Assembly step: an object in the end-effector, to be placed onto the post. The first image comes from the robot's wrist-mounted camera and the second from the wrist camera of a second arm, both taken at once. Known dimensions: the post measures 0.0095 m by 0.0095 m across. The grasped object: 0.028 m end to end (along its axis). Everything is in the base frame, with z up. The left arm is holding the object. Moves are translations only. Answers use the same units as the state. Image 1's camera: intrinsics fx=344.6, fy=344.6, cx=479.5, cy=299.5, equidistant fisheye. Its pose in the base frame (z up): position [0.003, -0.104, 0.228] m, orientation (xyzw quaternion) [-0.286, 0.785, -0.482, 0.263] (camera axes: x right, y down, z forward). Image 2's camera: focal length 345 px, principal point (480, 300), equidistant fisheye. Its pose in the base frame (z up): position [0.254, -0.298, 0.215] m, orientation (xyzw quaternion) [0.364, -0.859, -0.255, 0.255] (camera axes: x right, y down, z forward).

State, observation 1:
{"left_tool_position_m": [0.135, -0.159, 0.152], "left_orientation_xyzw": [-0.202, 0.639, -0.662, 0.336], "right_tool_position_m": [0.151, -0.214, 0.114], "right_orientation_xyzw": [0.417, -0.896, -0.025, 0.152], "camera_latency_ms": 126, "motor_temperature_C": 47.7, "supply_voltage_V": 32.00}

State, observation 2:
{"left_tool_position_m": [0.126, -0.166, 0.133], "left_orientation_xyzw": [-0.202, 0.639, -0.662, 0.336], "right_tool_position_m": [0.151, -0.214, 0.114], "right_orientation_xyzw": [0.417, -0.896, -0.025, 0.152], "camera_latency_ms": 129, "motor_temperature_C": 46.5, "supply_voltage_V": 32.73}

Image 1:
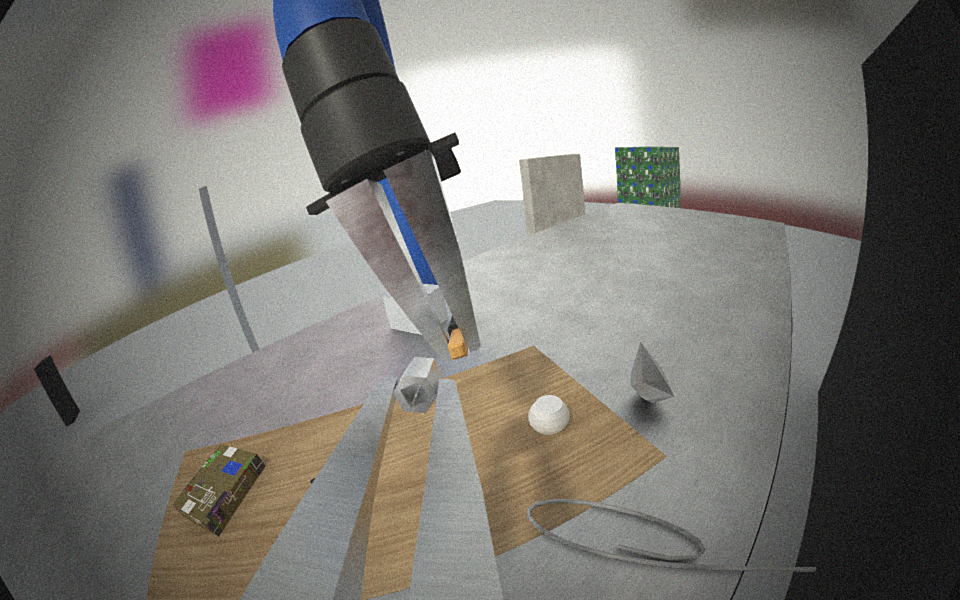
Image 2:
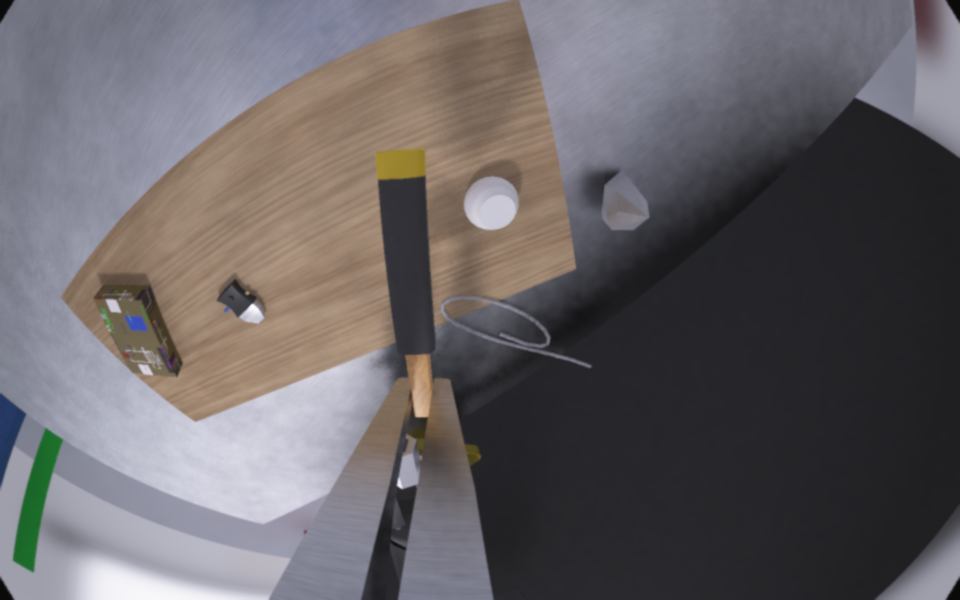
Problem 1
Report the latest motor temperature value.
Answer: 46.5 C
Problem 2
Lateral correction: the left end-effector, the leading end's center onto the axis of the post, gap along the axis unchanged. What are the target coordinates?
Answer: [0.115, -0.179, 0.135]
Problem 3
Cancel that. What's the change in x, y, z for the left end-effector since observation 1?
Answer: [-0.009, -0.007, -0.019]
